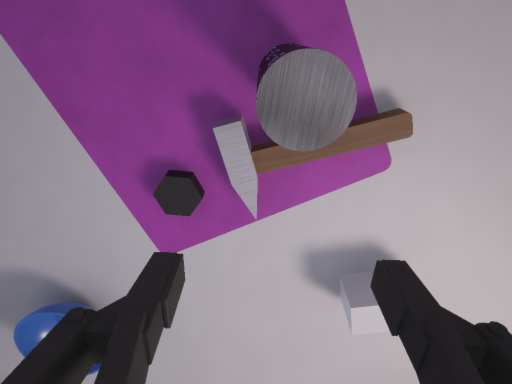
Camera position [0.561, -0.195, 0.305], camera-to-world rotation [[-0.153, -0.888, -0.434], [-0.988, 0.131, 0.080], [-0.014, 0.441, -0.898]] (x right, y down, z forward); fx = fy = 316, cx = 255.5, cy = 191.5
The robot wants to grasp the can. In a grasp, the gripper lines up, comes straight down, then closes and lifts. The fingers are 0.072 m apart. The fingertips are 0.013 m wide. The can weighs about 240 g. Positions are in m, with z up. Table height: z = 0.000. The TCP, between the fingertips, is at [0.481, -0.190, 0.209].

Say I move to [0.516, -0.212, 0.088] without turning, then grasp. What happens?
It's held firmly, and lifts cleanly.

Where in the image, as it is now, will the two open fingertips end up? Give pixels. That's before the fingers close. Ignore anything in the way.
[242, 103] and [349, 107]

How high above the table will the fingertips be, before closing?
0.088 m
